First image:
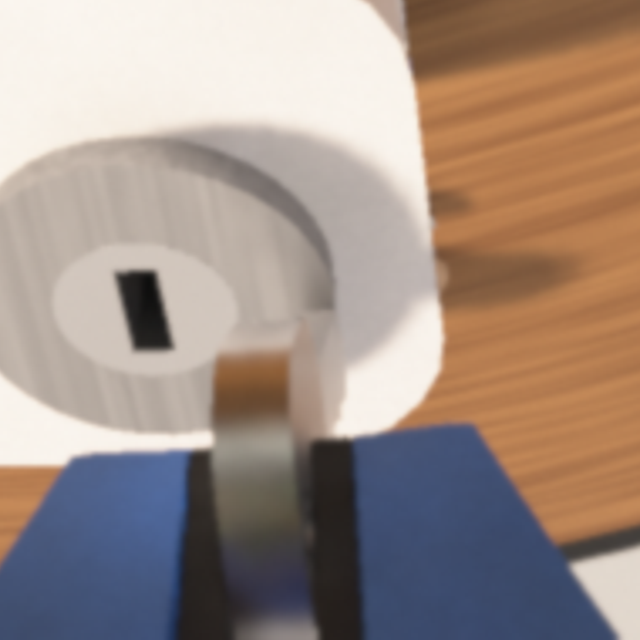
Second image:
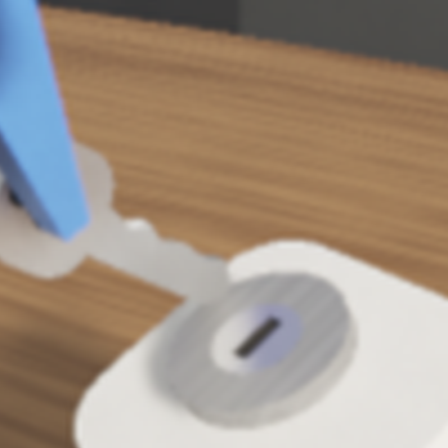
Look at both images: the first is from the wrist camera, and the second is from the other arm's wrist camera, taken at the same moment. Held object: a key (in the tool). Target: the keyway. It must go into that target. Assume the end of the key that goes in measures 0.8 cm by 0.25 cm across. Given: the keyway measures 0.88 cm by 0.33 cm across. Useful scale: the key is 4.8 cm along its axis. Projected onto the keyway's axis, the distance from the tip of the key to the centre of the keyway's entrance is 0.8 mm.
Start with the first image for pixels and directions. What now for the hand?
Swing the key's rear end 6° right and 30° away from the camera, pivoting on its tip. Move the key 13.9 mm left and 2.9 mm toward the camera. Then push it straight in.
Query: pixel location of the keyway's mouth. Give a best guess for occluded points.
[144, 311]
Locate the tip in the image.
[327, 351]
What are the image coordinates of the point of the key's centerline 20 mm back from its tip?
[308, 412]
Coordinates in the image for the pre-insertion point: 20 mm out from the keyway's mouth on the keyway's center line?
[120, 492]
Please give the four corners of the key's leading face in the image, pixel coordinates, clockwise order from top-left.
[309, 338], [342, 335], [345, 364], [312, 367]
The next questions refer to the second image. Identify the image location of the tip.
[223, 284]
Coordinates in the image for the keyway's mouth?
[257, 338]
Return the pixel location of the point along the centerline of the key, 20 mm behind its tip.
[135, 244]
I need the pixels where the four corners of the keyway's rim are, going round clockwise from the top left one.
[229, 353], [270, 315], [284, 322], [243, 361]
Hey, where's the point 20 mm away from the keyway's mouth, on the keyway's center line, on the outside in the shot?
[209, 238]
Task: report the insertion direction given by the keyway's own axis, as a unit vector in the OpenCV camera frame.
[0.34, 0.70, 0.63]
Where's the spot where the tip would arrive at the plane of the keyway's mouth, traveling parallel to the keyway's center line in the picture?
[224, 288]
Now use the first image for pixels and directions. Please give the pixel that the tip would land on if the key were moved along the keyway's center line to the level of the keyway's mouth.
[327, 345]
